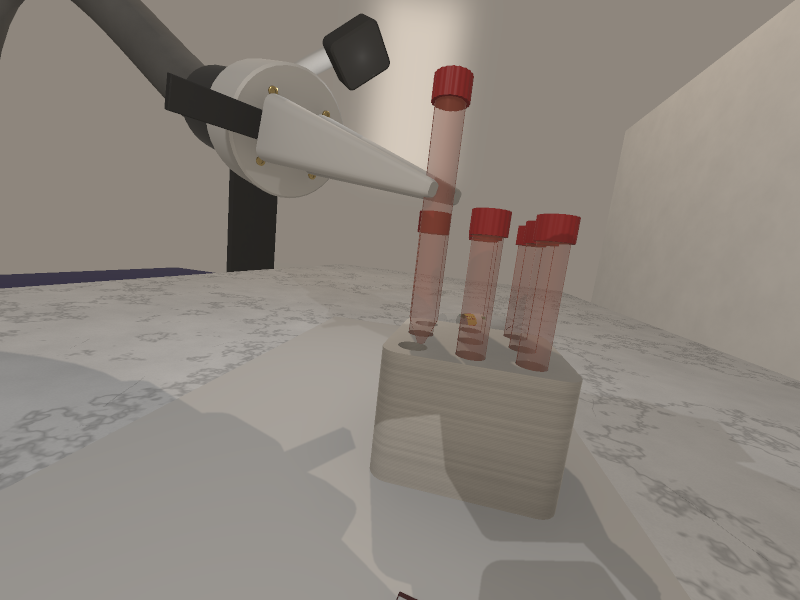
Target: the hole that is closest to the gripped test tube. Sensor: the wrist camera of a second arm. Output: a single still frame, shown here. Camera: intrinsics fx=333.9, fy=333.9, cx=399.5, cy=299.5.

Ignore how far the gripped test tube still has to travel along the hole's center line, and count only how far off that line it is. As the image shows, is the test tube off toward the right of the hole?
Yes
